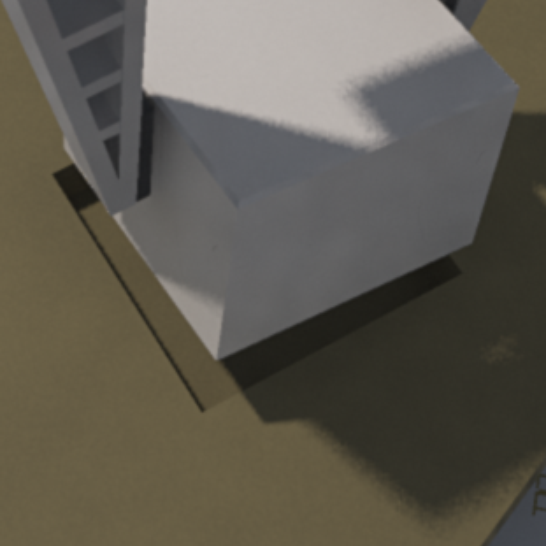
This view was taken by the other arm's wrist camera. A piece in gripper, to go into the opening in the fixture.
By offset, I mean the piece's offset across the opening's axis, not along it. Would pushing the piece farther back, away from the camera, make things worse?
No
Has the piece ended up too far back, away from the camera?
No
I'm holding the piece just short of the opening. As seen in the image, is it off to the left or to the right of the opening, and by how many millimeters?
To the right, 1.0 mm
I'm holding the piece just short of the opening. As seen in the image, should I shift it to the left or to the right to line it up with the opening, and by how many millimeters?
To the left, 1.0 mm
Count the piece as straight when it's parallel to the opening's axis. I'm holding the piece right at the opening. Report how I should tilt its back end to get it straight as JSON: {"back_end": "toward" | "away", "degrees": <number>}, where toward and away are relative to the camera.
{"back_end": "toward", "degrees": 11.3}
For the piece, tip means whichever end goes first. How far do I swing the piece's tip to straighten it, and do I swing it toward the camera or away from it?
11.3°, away from the camera
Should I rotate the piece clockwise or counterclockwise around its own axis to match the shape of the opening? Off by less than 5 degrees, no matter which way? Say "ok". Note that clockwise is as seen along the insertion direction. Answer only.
ok
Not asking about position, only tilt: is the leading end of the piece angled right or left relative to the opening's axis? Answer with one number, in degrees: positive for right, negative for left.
-0.6
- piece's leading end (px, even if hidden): [264, 197]
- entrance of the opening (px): [254, 222]
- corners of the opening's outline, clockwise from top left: [51, 173], [302, 49], [462, 273], [201, 412]
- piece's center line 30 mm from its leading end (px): [287, 54]
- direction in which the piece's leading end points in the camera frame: [-0.03, 0.60, 0.80]
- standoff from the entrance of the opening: 10.3 mm
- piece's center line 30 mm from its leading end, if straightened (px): [279, 89]
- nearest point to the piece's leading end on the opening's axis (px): [258, 190]
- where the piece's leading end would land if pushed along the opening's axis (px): [259, 230]
